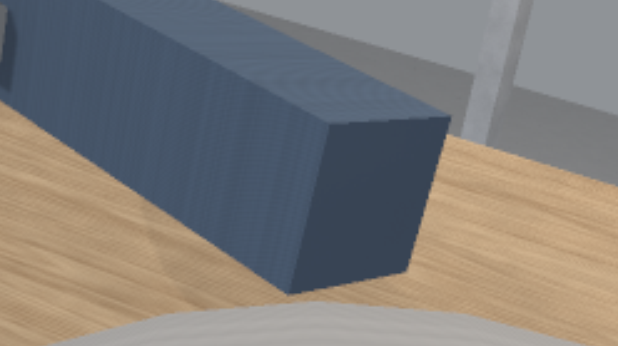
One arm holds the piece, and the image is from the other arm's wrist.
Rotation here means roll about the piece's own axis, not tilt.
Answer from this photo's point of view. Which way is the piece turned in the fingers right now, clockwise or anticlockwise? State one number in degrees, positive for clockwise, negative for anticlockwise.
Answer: 0
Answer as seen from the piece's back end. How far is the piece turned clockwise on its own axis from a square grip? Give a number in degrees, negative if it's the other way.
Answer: 0
